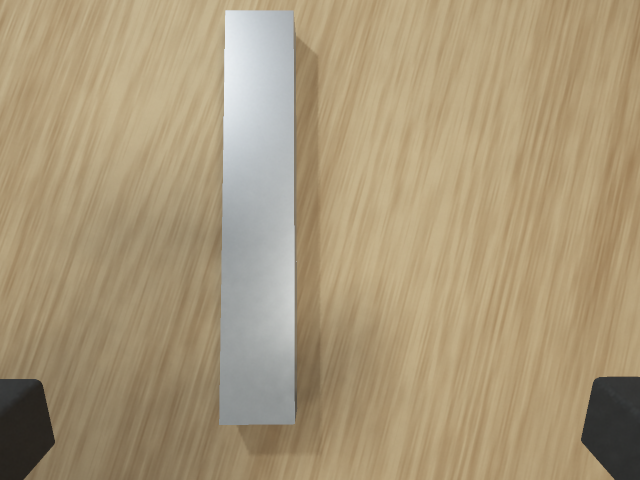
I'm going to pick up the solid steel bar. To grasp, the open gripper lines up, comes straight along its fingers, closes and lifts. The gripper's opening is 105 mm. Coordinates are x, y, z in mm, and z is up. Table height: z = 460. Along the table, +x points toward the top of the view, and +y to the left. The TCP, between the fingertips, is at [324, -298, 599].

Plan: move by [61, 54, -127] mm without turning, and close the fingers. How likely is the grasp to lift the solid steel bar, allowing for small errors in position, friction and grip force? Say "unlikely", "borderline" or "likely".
likely
